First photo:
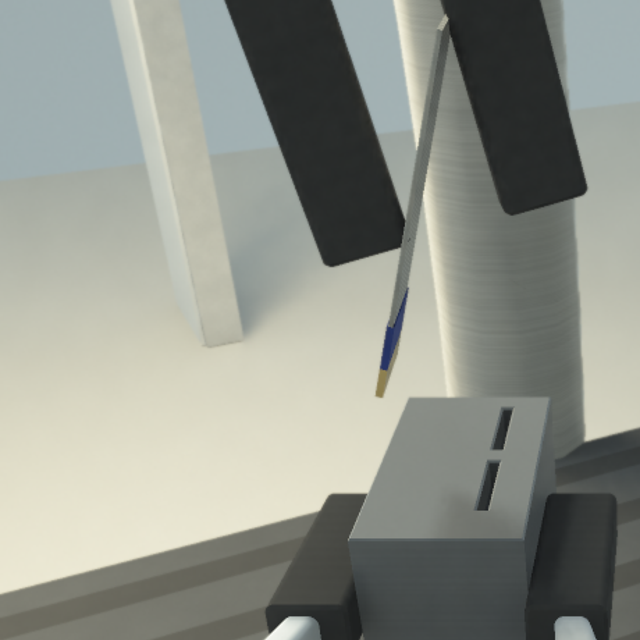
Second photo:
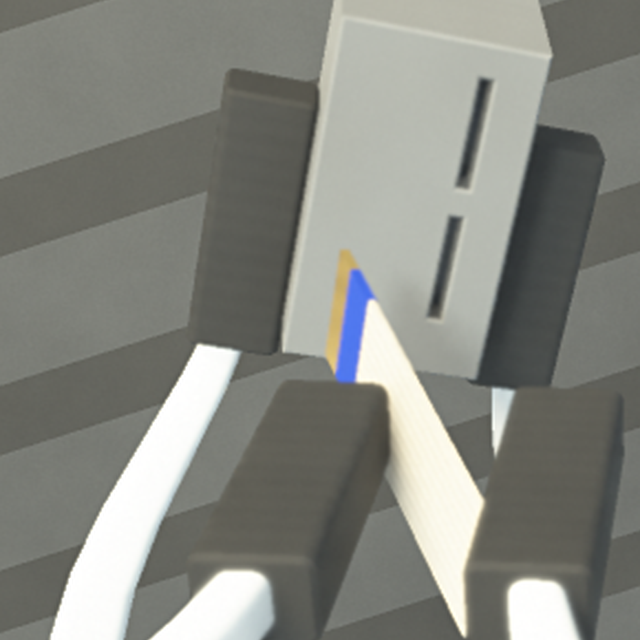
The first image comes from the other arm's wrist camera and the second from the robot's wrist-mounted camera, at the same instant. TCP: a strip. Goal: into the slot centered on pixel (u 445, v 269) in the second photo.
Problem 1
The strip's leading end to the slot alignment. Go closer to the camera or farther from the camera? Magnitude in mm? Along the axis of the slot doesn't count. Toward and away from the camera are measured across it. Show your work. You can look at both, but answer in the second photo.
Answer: The second photo: tip at (337, 302), slot at (445, 269)
The first photo: tip at (386, 374), slot at (488, 484)
Let g be the gap along the axis, d the offset away from the second photo's camera, and s the offset to the right in the second photo
s ≈ -11.6 mm
In the second photo it looks 2.4 mm out along the axis: 0.46 g + 0.89 d + 0.05 s = 2.4
In the first photo it looks 15.4 mm out along the axis: 0.86 g - 0.5 d + 0.02 s = 15.4
Solving: g = 15.5 mm, d = -4.6 mm
So: farther, 4.6 mm
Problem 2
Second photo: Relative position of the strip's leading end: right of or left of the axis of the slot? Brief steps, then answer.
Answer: Tip at (337, 302), slot at (445, 269)
Gap along the axis ≈ 15.4 mm
Pushed straight in, it lands at (337, 236)
Its miss has a component of 106.5 px left
Scale that way ≈ 9.16 px/mm
Offset = 106.5 / 9.16 = 11.6 mm
So: left
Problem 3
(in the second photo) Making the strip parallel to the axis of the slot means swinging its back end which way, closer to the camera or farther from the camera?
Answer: closer
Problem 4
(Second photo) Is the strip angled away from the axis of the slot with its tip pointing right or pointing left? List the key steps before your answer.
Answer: Tip at (337, 302)
30 mm back along its center line: (423, 472)
If it were straight, that would be at (336, 462)
The difference has a component of 86.1 px right
At about 11.27 px/mm, that's 86.1 / 11.27 = 7.6 mm
Its back end leans asin(7.6 / 30) = 15° that way, so its tip points left
So: left
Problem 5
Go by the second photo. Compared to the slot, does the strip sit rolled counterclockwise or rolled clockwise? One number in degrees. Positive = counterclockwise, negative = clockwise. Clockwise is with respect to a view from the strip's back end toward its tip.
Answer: 3
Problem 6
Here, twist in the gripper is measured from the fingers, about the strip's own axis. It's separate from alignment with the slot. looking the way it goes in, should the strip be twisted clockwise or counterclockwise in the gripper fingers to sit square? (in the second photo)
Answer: counterclockwise
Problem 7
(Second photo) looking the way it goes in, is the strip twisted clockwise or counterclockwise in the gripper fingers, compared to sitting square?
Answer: clockwise
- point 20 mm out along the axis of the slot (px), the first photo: (476, 349)
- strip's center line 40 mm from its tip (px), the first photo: (437, 69)
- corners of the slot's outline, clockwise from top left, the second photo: (450, 217), (463, 219), (441, 321), (428, 319)
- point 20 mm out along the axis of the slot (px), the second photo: (454, 359)
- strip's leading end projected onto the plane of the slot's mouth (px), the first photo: (400, 476)
